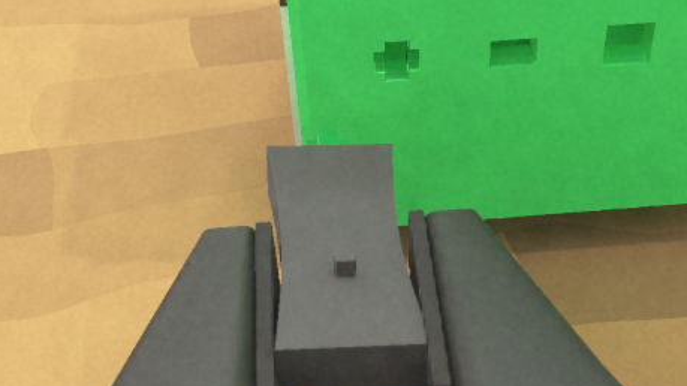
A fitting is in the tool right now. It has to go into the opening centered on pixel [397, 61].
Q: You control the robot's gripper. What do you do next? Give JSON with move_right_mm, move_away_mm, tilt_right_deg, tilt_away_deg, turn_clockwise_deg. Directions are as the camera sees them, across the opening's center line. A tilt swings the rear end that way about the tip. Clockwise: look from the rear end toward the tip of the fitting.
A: {"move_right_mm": 10.8, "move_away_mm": -4.1, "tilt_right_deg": -2, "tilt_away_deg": 5, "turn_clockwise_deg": -5}
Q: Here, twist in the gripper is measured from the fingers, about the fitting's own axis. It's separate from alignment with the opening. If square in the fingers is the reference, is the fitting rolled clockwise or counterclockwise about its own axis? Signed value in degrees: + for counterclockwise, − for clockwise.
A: -5
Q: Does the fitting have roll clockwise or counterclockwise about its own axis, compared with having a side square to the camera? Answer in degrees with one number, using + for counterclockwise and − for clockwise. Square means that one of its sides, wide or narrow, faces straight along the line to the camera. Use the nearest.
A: -6
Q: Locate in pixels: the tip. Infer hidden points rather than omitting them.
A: [327, 147]
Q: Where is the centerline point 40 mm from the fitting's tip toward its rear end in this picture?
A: [351, 354]
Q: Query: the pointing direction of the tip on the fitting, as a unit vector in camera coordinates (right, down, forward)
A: [-0.11, -0.65, 0.75]
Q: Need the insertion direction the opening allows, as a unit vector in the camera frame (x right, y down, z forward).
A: [-0.09, -0.71, 0.69]
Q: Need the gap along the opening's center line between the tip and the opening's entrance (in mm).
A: 12 mm
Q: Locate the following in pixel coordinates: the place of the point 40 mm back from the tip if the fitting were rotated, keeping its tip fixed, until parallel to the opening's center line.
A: [344, 377]
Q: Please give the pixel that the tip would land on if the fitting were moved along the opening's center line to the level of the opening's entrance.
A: [323, 94]
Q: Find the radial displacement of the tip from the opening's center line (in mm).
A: 12 mm
